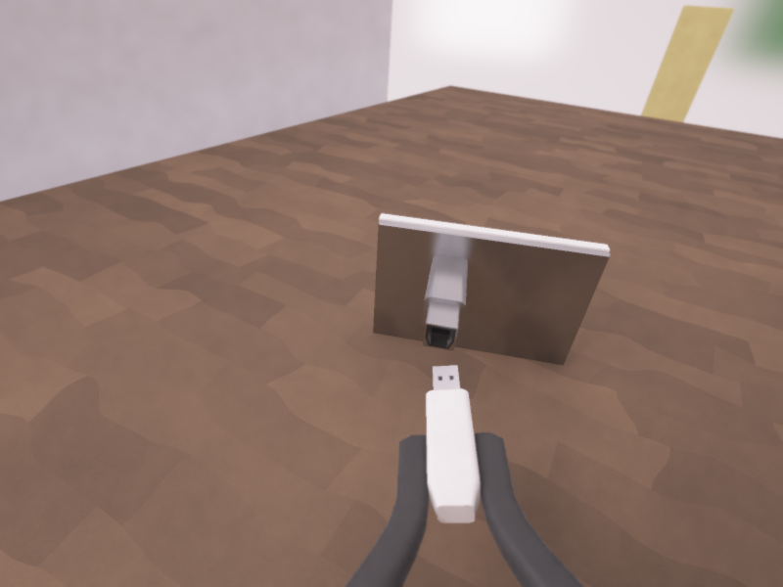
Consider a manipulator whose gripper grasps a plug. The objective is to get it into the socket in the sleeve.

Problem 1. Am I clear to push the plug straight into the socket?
No. Swing the plug's rear end 7° left, pivoting on its tip. Roll it 12° clockwise, as seen from its rear end. Shift the plug 3.3 mm left and 5.0 mm towards the camera. Then slide it straight in.
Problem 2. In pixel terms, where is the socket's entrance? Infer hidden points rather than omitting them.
(439, 337)
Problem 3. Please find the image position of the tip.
(445, 373)
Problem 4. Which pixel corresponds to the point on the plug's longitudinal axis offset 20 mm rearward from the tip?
(449, 423)
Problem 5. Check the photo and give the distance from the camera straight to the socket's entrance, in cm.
14.4 cm
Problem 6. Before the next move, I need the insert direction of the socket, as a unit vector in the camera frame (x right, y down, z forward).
[0.18, -0.56, 0.81]
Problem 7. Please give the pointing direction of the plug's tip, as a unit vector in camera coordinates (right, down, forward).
[0.06, -0.55, 0.83]
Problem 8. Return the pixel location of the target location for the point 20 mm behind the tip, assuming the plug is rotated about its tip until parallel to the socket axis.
(440, 423)
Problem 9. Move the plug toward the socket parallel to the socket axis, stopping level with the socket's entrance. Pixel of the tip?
(448, 349)
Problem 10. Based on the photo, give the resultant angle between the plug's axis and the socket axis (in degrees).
7
